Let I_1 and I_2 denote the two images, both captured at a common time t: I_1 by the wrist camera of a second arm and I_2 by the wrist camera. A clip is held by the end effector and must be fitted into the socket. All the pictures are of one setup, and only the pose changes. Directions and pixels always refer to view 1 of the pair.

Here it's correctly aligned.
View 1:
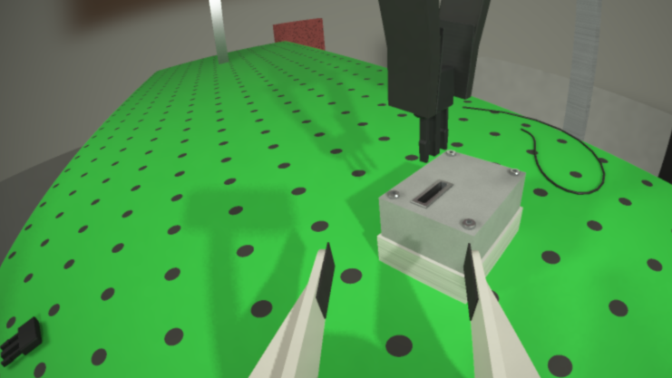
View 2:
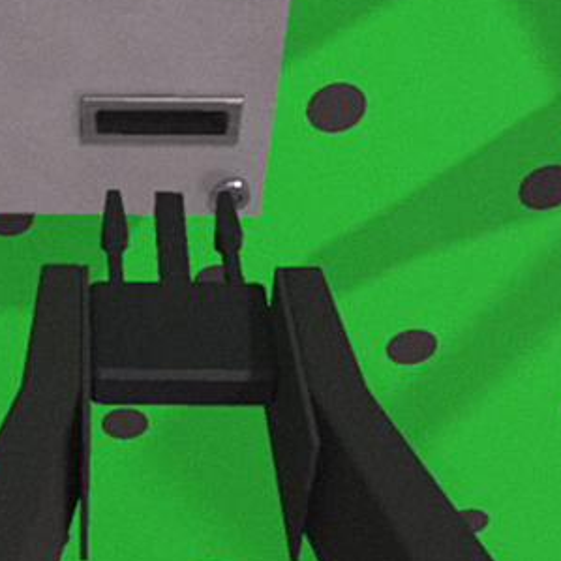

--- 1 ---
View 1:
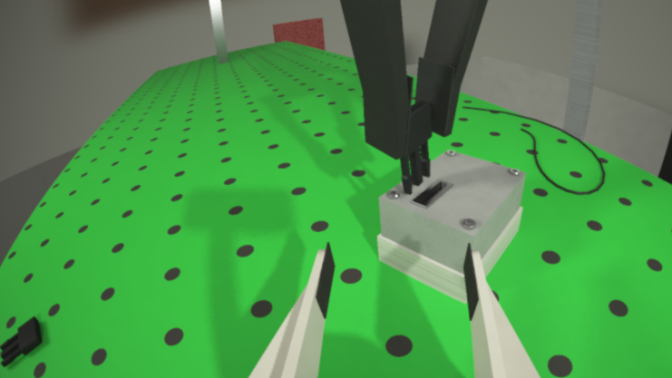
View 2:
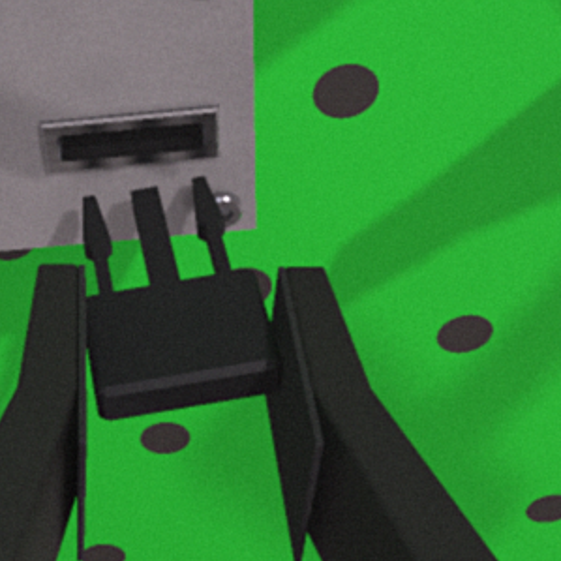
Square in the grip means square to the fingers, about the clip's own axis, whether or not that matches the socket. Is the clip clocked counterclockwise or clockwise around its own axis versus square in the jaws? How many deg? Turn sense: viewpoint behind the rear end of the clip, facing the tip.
counterclockwise, 8°
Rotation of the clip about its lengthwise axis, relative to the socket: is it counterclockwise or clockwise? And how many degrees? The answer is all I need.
counterclockwise, 1°
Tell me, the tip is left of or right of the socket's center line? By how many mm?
left, 8.1 mm
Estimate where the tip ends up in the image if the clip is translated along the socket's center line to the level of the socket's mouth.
(417, 187)
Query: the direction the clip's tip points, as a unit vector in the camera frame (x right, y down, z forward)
[0.12, 0.82, 0.56]

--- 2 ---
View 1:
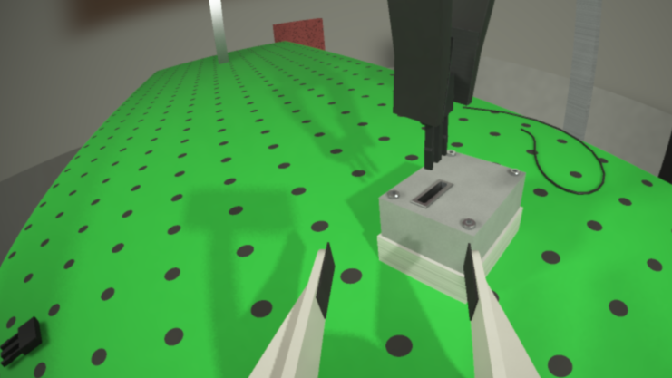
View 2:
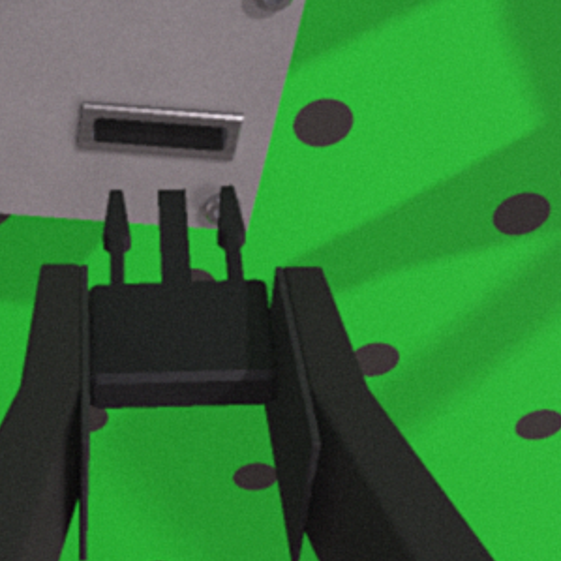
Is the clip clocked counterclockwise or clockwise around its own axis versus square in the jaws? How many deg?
counterclockwise, 4°
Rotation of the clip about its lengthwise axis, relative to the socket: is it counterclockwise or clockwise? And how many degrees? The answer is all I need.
counterclockwise, 9°
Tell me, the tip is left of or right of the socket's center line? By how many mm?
right, 1.0 mm
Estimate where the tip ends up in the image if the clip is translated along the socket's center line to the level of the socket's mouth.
(435, 193)
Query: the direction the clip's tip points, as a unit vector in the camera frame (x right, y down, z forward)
[0.02, 0.87, 0.50]

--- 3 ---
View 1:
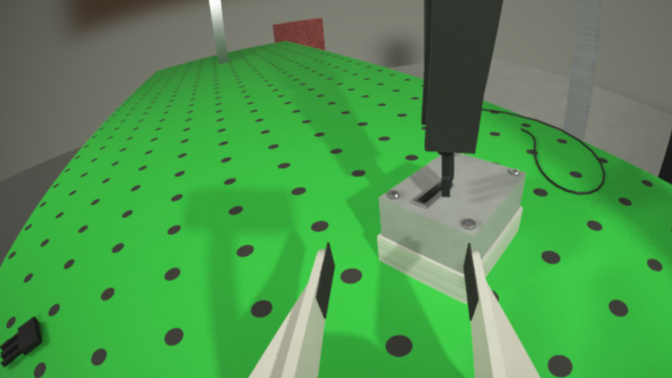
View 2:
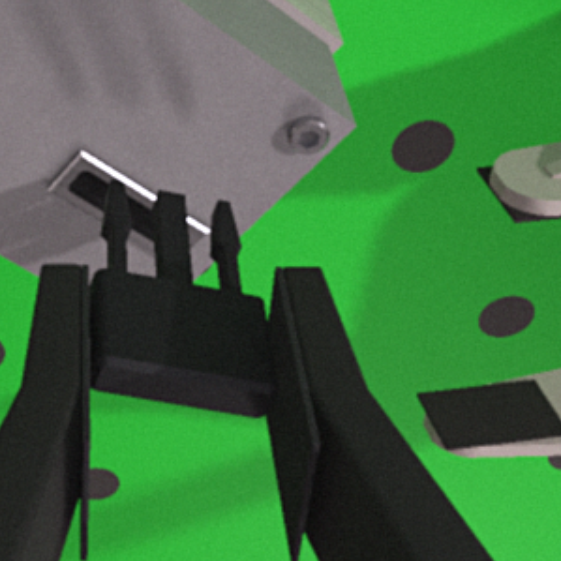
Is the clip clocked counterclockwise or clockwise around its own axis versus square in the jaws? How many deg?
clockwise, 13°
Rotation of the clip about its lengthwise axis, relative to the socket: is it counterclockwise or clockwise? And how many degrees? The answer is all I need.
counterclockwise, 24°
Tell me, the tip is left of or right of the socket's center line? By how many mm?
right, 7.6 mm
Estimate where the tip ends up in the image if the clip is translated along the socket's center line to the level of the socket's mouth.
(447, 197)
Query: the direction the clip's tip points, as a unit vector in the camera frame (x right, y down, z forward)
[0.07, 0.87, 0.48]

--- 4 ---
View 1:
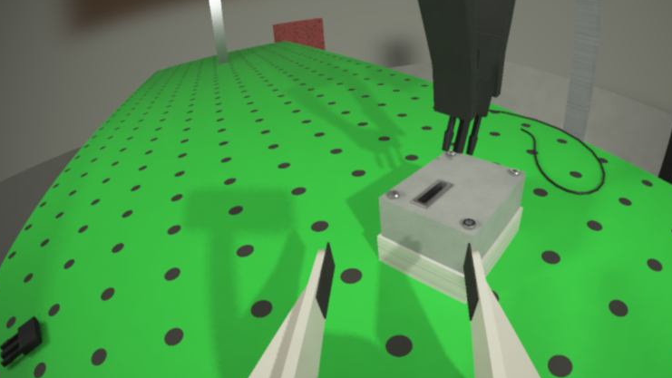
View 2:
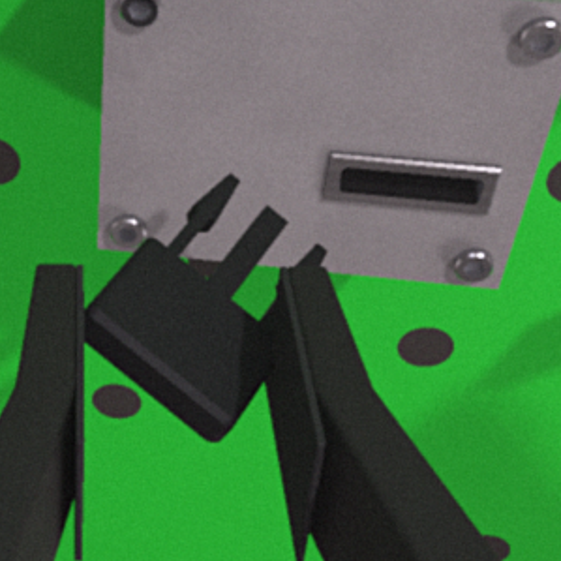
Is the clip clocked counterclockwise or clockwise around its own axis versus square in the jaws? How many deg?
clockwise, 26°
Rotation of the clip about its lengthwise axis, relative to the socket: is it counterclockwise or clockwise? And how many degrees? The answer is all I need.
clockwise, 25°
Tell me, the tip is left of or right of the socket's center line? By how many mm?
right, 12.2 mm
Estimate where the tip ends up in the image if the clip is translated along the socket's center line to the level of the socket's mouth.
(456, 175)
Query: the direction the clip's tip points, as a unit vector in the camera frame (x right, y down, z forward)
[-0.21, 0.95, 0.24]

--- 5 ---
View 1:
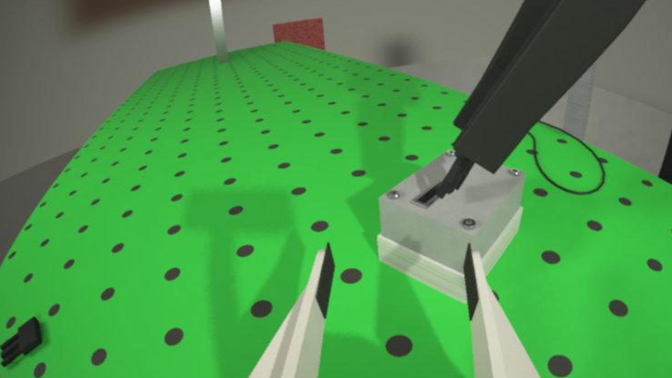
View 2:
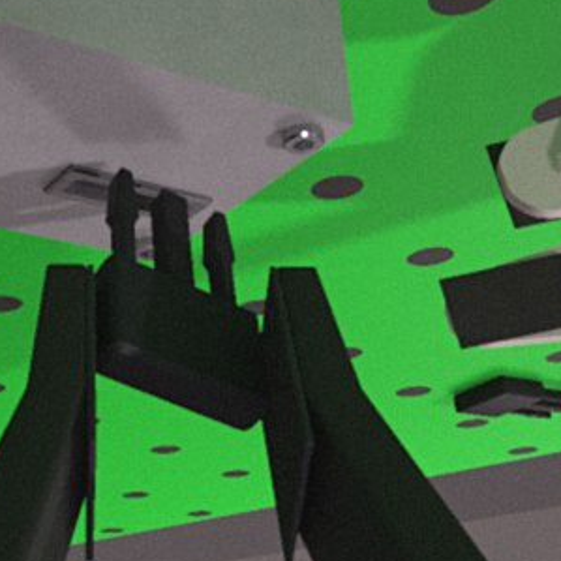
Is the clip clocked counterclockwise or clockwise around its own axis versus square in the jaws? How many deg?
clockwise, 29°
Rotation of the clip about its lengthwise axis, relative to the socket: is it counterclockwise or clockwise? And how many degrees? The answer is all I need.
0°
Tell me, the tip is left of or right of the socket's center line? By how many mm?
right, 7.4 mm
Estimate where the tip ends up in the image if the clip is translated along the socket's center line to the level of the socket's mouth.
(447, 198)
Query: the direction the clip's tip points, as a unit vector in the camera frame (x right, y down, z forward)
[-0.39, 0.78, 0.50]
